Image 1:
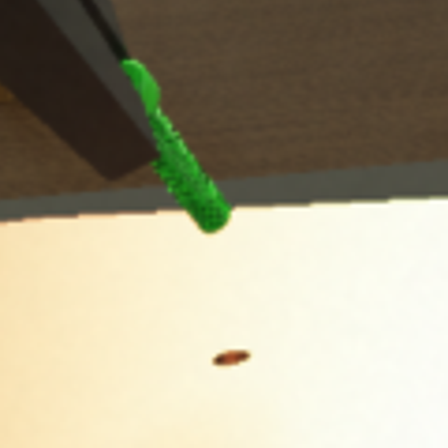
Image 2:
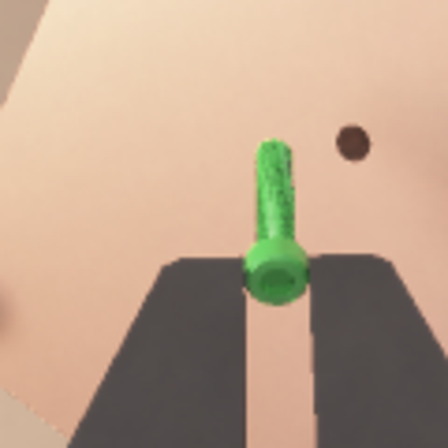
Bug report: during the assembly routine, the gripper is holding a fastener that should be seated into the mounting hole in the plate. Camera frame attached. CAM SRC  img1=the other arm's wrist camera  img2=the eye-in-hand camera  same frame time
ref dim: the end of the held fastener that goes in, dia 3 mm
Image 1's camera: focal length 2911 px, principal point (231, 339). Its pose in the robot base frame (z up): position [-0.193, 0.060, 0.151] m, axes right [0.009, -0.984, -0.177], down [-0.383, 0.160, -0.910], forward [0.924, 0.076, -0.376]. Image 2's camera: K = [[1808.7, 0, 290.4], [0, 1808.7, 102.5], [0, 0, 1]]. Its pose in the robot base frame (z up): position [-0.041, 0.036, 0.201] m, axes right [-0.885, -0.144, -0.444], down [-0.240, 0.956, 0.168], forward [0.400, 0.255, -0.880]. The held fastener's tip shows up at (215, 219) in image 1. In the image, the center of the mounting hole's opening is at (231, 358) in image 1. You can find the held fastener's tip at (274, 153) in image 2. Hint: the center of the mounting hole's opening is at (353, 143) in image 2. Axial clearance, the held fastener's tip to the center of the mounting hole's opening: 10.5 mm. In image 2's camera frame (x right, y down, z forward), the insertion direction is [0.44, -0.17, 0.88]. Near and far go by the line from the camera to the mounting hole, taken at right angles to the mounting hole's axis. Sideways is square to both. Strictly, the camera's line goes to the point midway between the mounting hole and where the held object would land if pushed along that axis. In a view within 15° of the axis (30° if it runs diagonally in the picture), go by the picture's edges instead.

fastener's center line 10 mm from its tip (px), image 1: (159, 143)
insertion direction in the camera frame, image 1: [0.18, 0.91, 0.38]
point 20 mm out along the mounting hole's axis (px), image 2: (241, 194)
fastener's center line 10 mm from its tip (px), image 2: (275, 225)
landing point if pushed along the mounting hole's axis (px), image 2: (330, 129)
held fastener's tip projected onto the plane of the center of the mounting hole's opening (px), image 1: (239, 345)
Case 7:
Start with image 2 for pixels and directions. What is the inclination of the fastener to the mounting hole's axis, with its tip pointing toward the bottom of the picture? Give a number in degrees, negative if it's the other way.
-30
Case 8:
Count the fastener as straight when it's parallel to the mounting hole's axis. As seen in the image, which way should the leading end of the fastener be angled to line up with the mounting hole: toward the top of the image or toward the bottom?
bottom
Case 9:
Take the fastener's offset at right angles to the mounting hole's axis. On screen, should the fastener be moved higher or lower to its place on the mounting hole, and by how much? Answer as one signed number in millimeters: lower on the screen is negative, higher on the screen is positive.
-1.8 mm
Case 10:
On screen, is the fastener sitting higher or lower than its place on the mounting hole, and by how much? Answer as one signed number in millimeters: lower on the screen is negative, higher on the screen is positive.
+1.8 mm
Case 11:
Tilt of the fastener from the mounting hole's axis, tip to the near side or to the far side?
far side
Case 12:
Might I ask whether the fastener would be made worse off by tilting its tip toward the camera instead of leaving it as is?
No
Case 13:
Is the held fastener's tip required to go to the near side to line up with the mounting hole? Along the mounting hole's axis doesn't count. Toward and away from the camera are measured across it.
yes
